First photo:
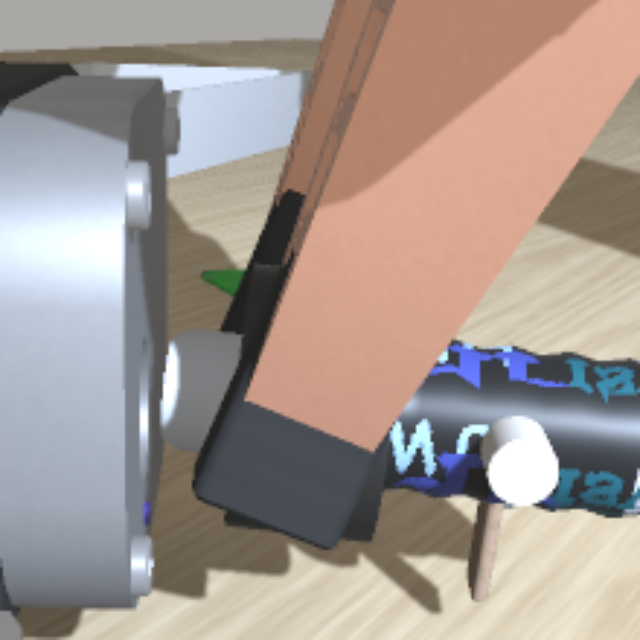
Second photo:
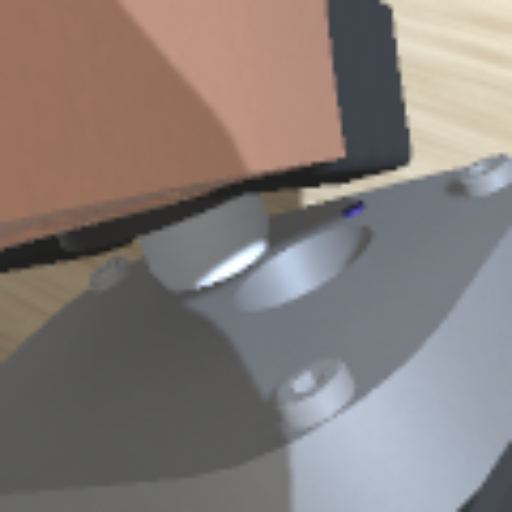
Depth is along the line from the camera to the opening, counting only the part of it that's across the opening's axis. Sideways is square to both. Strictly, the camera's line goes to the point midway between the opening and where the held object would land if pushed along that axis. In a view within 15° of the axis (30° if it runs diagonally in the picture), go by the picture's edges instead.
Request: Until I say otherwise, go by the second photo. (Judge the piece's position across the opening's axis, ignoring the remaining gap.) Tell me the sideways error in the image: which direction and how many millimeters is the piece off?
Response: Left, 6.1 mm

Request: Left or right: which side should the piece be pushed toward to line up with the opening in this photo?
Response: right

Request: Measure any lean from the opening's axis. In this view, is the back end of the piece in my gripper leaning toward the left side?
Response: No
